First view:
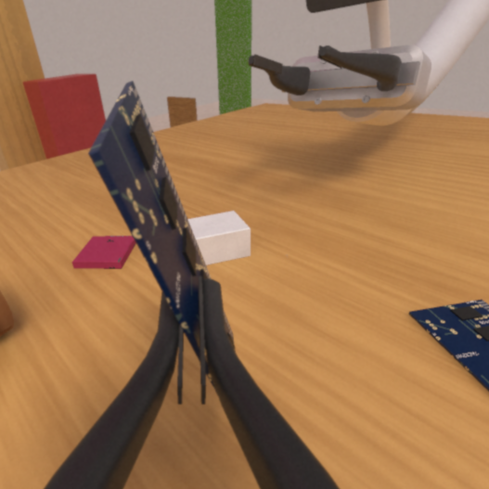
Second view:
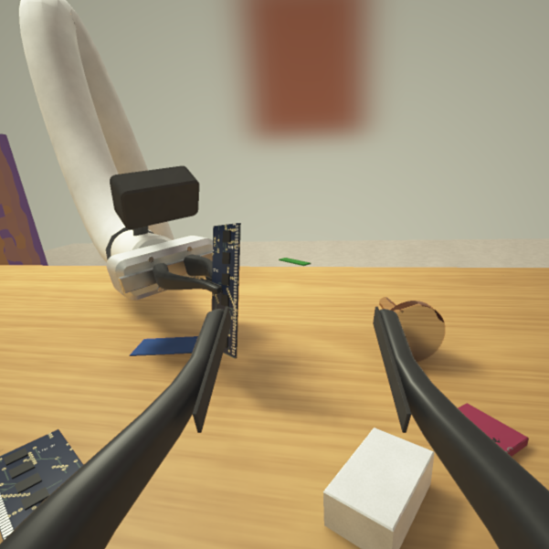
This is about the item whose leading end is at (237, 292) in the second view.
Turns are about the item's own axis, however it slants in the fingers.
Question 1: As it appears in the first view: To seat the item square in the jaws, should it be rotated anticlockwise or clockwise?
Clockwise

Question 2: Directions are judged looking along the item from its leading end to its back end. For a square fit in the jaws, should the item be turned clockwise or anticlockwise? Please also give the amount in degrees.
Anticlockwise, 19°

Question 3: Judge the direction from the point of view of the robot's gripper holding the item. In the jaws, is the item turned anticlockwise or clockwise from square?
Anticlockwise

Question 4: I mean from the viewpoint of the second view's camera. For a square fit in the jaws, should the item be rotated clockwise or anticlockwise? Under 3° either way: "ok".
Anticlockwise
